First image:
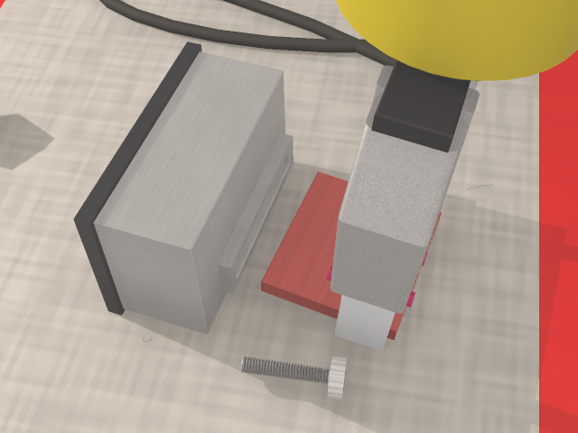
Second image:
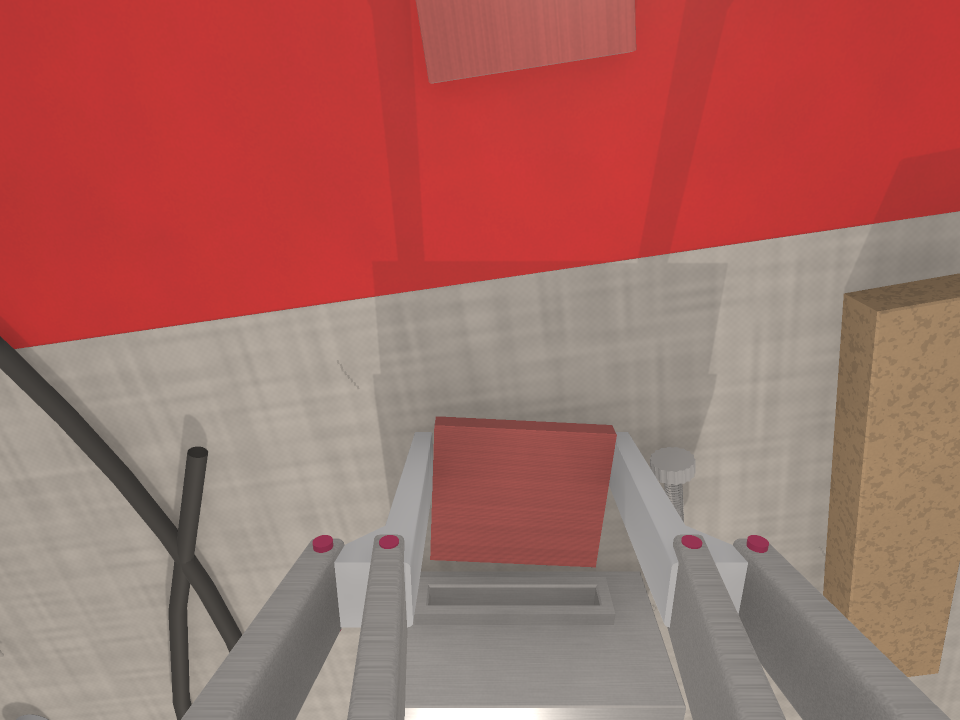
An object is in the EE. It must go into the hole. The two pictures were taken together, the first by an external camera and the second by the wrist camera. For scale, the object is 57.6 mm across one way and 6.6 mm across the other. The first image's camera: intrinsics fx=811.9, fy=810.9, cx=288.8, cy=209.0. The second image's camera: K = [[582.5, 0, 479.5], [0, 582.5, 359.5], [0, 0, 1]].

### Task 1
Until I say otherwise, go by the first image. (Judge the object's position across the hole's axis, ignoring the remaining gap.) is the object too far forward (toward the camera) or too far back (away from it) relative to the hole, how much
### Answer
too far back, 6 mm
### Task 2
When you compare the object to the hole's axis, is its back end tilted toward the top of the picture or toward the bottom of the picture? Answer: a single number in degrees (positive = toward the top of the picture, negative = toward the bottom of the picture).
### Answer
-4
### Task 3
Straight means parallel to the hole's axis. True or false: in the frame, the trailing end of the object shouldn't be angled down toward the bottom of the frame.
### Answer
True
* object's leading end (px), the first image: (290, 228)
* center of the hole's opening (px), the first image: (264, 211)
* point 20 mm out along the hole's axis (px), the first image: (313, 224)
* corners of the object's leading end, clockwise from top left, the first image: (317, 171), (316, 181), (261, 290), (260, 281)
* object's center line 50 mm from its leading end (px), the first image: (412, 271)
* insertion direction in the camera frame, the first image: [-0.94, -0.25, 0.22]
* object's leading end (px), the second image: (512, 557)
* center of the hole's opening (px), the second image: (513, 594)
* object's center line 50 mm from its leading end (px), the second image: (524, 432)
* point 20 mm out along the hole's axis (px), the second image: (514, 550)
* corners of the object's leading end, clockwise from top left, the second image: (431, 547), (592, 555), (595, 567), (430, 560)
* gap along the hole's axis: 11 mm
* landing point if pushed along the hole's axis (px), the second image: (511, 580)
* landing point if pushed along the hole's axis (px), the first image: (265, 221)
